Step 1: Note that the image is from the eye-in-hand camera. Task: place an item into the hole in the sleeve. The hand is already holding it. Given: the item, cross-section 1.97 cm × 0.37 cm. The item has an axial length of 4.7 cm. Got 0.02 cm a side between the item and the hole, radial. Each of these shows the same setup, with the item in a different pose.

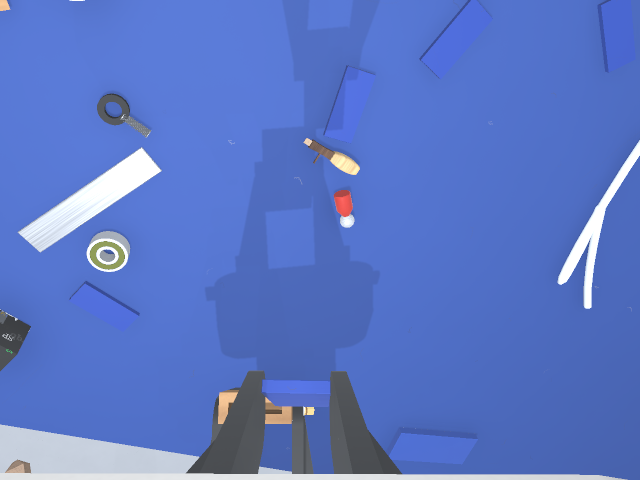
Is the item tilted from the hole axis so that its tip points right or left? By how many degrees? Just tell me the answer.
right, 2°
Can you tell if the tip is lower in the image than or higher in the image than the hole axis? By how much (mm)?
higher, 2.4 mm
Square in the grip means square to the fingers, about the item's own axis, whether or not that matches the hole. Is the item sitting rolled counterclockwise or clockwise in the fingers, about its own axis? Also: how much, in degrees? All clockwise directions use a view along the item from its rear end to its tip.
clockwise, 1°
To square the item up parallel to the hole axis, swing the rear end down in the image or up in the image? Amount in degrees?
down, 9°
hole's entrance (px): (255, 408)
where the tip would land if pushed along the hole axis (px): (302, 401)

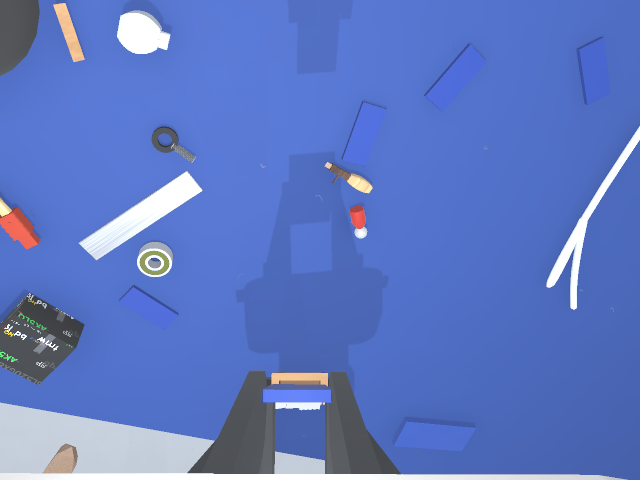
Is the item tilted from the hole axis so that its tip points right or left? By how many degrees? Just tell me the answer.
0°
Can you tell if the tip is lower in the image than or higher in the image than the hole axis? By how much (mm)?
0.0 mm
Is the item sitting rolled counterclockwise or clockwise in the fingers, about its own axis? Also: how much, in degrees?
0°
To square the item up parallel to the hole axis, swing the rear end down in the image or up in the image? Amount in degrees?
0°
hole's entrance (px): (299, 384)
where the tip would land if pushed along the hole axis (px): (299, 384)

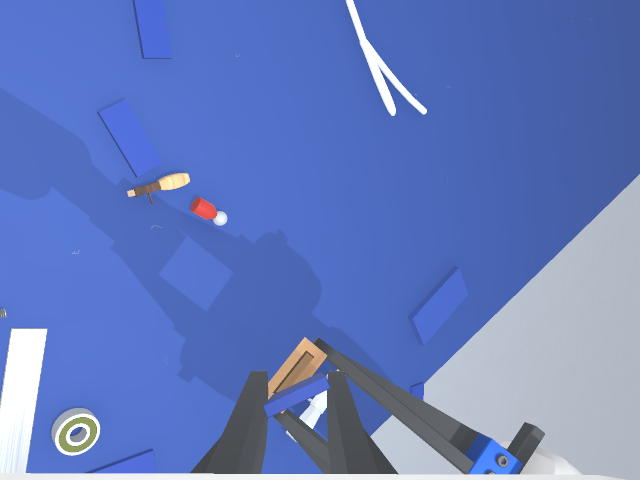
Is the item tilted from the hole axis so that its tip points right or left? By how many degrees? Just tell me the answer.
left, 1°
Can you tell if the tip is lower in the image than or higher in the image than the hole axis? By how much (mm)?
lower, 4.8 mm
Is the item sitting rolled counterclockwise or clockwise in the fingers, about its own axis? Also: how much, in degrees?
counterclockwise, 25°
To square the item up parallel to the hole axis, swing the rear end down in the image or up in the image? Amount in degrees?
up, 2°
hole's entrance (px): (293, 374)
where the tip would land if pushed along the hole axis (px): (298, 387)

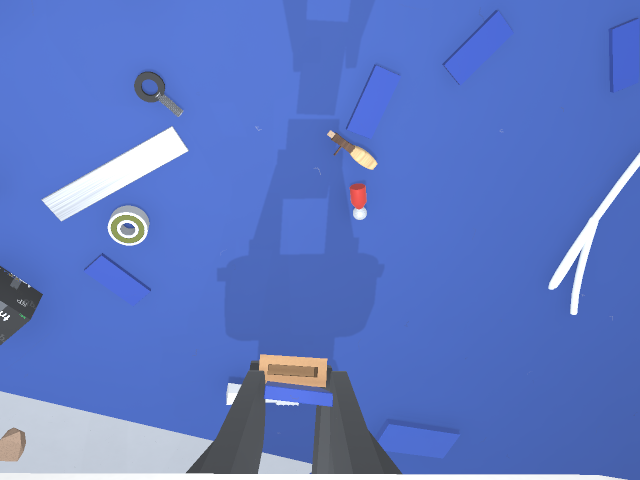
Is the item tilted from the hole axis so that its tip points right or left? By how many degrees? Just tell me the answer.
0°
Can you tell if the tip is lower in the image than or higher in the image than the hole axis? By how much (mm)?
lower, 6.6 mm
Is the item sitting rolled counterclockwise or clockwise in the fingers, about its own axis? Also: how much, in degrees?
clockwise, 6°
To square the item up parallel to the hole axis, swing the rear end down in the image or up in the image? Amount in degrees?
0°
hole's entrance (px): (292, 370)
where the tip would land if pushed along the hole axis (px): (291, 387)

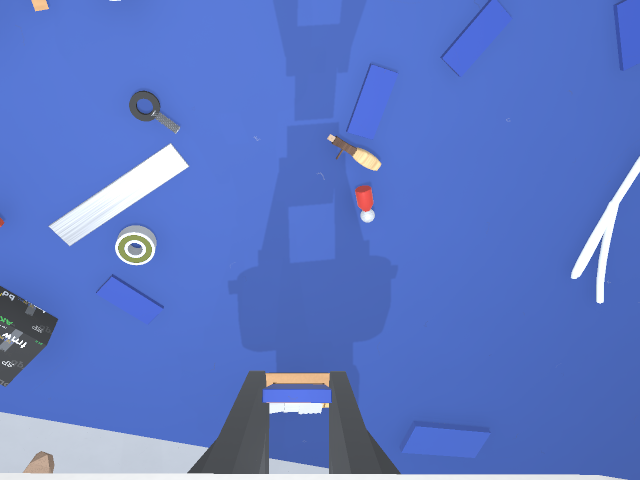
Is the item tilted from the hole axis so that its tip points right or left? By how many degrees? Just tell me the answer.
0°
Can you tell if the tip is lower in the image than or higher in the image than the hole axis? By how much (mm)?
lower, 0.1 mm
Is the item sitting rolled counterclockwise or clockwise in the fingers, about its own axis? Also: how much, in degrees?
0°
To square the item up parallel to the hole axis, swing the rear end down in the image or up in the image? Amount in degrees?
0°
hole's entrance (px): (298, 388)
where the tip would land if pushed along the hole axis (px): (298, 388)

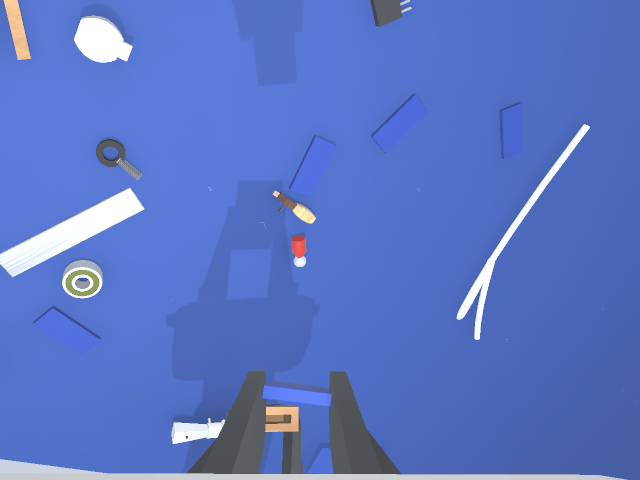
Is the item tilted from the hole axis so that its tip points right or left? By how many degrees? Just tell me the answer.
right, 13°
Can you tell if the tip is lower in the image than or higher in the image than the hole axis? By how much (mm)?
higher, 13.5 mm
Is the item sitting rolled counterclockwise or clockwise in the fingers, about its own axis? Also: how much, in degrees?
clockwise, 7°
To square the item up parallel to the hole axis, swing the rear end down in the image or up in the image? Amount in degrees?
up, 2°
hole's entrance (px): (270, 419)
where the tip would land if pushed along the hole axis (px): (272, 389)

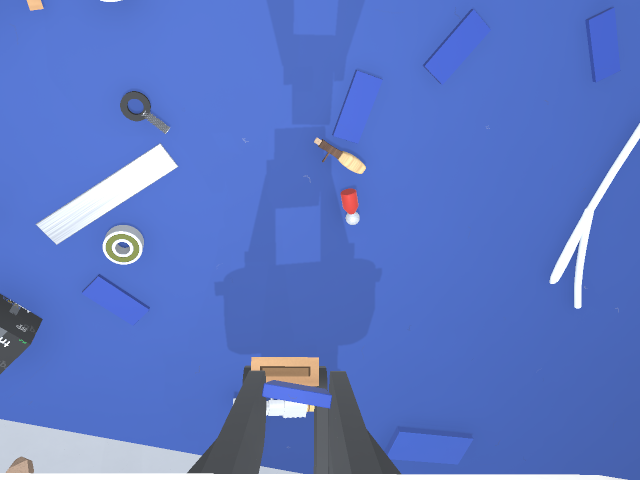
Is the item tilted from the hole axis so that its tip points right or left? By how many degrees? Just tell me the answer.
right, 2°
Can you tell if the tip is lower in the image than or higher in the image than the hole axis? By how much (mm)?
lower, 6.8 mm
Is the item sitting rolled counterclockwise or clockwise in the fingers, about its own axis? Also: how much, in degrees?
clockwise, 9°
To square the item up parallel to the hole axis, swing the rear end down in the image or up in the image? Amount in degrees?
up, 2°
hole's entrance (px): (285, 371)
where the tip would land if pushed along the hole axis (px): (298, 389)
